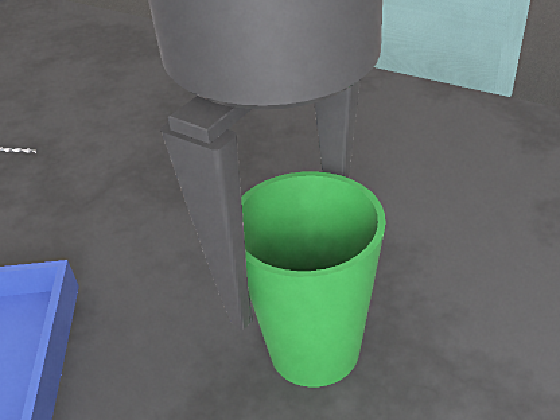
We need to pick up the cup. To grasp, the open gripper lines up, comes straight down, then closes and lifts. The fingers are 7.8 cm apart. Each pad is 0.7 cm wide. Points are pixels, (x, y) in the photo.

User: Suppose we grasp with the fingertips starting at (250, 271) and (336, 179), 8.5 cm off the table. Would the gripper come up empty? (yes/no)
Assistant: yes
